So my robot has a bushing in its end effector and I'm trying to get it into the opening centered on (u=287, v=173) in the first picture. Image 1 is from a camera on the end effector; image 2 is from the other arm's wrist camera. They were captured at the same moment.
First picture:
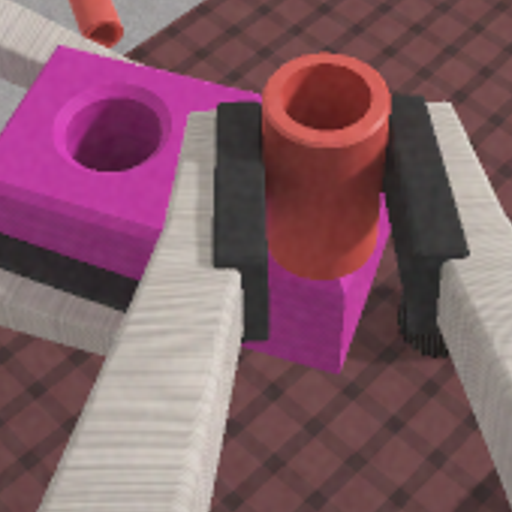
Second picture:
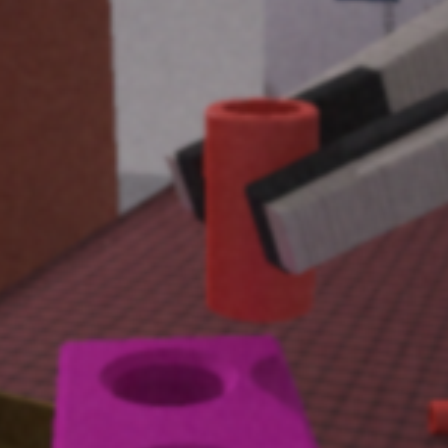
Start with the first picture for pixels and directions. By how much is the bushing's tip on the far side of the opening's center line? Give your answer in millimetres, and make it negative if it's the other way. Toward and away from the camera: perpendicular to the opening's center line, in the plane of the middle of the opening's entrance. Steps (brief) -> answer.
The first picture: tip at (321, 233), opening at (287, 173)
The second picture: tip at (260, 302), opening at (168, 375)
Let g be the gap along the axis, d the offset away from the first picture's camera, and s the offset to the right in the first picture
s ≈ 5.3 mm
In the first picture it looks -8.7 mm out along the axis: 0.63 g + 0.78 d - 0.02 s = -8.7
In the second picture it looks 10.7 mm out along the axis: 0.91 g - 0.15 d + 0.39 s = 10.7
Solving: g = 6.8 mm, d = -16.5 mm
Final answer: -16.5
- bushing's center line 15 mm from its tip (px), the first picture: (323, 168)
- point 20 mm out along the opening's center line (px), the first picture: (286, 86)
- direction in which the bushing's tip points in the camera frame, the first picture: [0.05, 0.74, 0.68]
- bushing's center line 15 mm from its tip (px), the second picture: (261, 204)
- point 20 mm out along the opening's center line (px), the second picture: (166, 240)
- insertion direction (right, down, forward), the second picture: [0.05, 0.89, 0.45]
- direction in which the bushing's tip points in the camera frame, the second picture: [0.05, 0.89, 0.45]
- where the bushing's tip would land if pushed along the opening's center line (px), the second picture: (259, 344)
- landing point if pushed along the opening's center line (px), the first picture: (320, 261)
